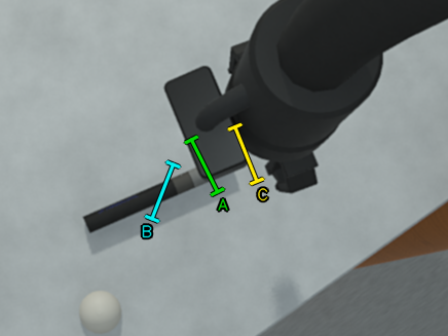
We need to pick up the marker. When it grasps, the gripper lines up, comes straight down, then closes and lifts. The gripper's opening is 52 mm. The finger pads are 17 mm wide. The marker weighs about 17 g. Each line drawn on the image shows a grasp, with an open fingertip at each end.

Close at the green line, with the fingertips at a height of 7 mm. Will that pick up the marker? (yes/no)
yes
